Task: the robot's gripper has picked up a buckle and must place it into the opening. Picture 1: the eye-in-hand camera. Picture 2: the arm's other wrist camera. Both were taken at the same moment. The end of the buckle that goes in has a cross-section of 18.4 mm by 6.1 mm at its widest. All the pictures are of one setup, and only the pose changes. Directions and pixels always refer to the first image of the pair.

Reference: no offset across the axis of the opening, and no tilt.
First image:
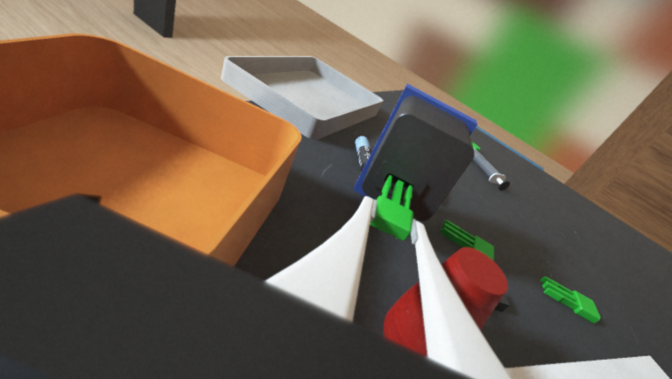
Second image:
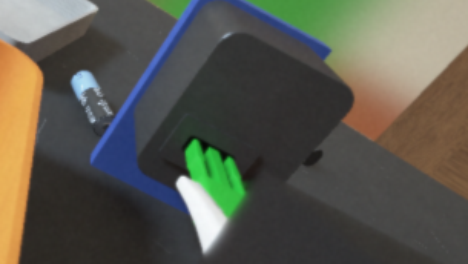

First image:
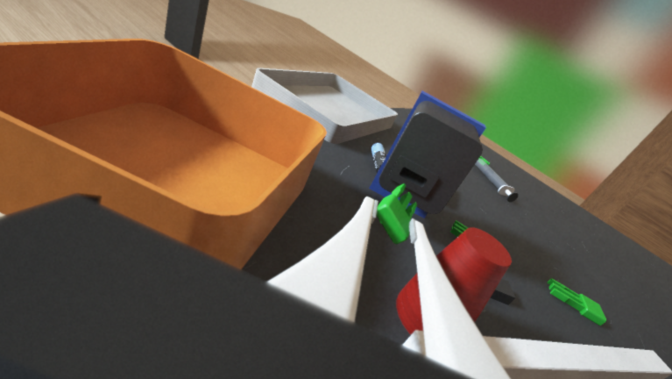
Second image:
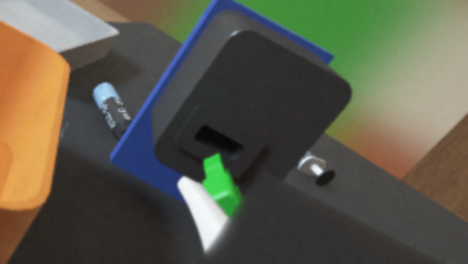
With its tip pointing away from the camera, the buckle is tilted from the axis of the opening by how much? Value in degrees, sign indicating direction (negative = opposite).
6
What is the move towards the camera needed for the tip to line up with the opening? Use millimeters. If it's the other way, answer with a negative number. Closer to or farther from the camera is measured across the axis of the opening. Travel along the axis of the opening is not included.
4.1
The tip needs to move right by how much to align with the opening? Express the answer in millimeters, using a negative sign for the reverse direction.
0.8
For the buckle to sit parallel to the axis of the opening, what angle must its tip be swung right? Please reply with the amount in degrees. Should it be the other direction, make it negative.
-5
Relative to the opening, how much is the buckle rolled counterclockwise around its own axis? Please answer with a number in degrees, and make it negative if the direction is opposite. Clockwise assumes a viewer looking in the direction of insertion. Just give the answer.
-29
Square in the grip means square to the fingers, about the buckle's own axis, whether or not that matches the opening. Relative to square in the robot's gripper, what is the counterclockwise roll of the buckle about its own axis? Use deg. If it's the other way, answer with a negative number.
-30
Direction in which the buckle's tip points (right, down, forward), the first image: [0.28, -0.29, 0.92]

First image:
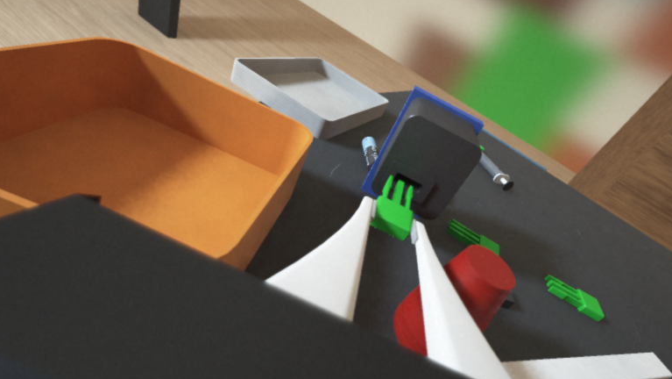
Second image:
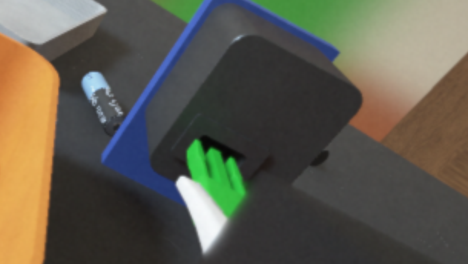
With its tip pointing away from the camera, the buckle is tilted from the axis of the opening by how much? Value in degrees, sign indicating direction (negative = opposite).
0
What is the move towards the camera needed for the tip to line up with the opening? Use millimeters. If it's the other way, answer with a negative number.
-1.6
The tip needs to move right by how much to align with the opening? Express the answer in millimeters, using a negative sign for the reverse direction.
5.0
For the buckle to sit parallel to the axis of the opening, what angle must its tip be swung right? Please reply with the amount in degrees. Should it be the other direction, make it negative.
0
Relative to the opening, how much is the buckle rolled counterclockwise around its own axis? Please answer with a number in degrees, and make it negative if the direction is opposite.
0
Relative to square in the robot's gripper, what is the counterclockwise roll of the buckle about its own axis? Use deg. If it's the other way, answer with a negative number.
0
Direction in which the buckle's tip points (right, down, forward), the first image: [0.19, -0.48, 0.86]

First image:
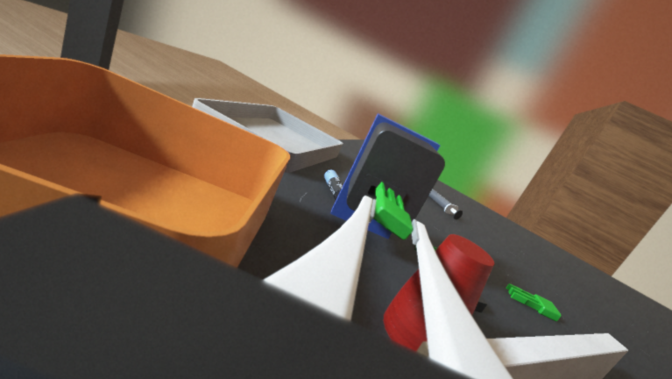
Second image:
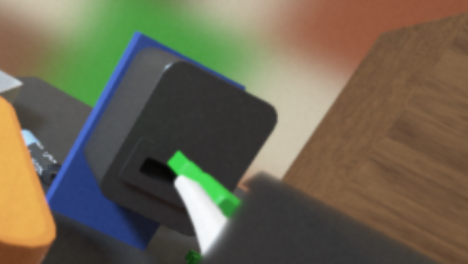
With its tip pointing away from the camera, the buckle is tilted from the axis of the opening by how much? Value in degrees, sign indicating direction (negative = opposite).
0
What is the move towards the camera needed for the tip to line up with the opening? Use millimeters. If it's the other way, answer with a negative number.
-7.0
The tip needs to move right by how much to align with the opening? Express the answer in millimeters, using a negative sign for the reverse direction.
-5.1
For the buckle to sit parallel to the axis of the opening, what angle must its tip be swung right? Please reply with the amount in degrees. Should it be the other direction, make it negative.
-1
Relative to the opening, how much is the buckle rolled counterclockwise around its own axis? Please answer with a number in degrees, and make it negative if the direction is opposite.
-13
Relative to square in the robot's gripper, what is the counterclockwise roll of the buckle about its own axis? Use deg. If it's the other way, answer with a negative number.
-12
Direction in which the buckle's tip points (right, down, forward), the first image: [0.00, -0.32, 0.95]

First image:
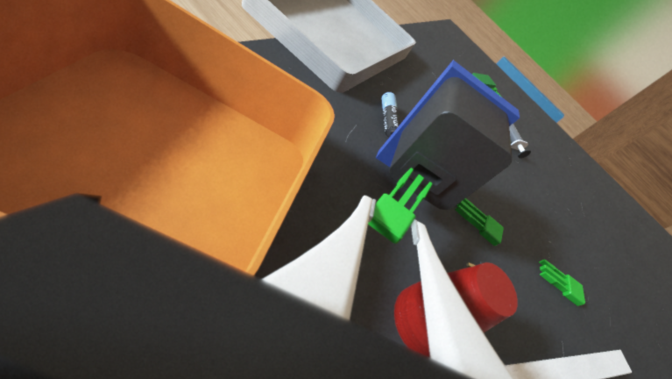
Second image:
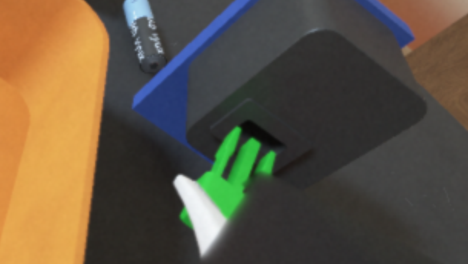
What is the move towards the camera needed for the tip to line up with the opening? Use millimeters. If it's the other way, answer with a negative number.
-1.9
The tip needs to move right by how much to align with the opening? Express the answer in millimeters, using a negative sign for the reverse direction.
4.5
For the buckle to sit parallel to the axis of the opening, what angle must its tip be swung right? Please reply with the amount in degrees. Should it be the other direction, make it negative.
-16
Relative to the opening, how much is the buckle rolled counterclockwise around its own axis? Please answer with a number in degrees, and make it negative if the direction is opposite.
9
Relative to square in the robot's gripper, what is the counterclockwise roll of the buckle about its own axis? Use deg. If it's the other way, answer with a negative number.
0
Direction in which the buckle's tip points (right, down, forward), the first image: [0.51, -0.58, 0.64]

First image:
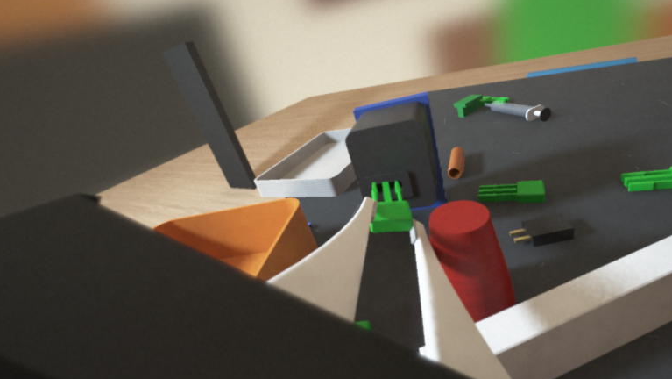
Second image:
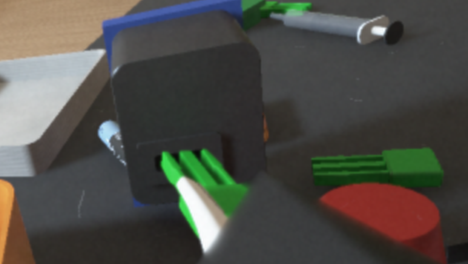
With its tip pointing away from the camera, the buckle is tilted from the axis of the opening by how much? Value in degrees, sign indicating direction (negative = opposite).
6
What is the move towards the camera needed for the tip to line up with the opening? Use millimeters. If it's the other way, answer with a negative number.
-6.7
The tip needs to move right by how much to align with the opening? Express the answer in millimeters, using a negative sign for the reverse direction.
2.2
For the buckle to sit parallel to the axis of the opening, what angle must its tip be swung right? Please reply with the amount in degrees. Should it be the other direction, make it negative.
11
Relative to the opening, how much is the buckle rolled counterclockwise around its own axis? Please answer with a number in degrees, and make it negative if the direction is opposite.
-12
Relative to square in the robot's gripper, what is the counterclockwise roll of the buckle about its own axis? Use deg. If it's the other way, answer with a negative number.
29
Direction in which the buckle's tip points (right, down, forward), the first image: [-0.03, -0.43, 0.90]
